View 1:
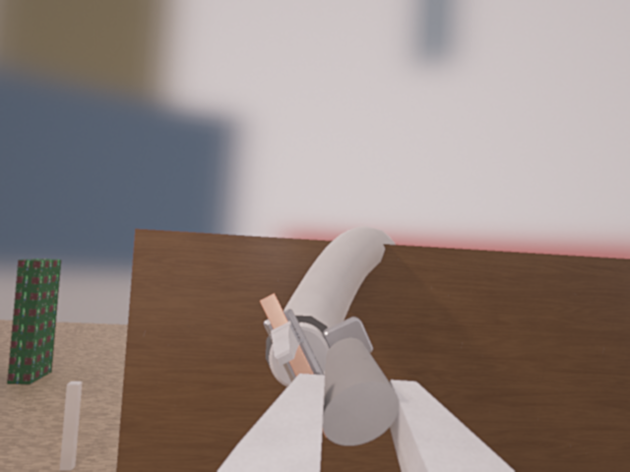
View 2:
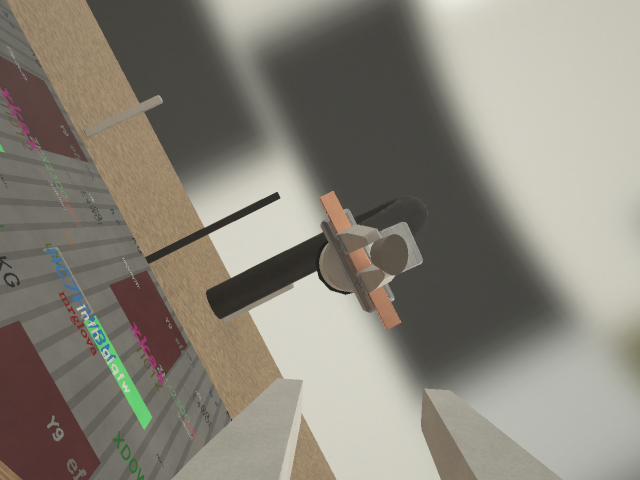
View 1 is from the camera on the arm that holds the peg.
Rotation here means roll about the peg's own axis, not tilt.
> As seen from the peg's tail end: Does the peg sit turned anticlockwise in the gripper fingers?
Yes
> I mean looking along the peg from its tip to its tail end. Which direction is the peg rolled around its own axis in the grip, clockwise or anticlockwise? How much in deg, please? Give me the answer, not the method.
30° clockwise
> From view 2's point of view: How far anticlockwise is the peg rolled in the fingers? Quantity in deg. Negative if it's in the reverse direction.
-30
